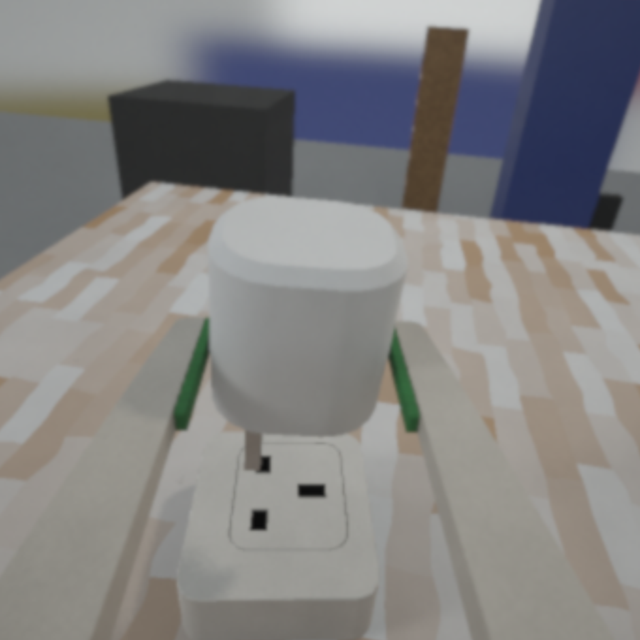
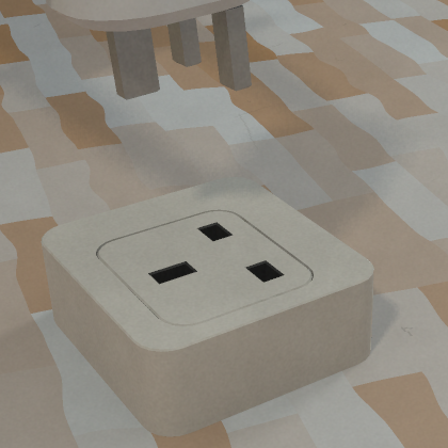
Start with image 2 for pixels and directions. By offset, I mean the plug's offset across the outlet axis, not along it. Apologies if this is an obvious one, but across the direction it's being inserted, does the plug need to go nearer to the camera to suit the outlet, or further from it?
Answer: nearer

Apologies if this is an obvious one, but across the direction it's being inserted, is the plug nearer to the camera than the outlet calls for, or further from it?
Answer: further

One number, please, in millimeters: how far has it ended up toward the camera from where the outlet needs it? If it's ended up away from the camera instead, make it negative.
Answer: -9.3 mm

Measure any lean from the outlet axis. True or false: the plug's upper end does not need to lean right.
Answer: false

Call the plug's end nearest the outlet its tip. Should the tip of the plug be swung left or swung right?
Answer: It should be swung left.

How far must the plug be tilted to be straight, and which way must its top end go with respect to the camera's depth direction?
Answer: 2 degrees, top end toward the camera

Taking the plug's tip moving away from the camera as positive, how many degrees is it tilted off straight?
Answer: -2°

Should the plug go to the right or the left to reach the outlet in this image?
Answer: The right
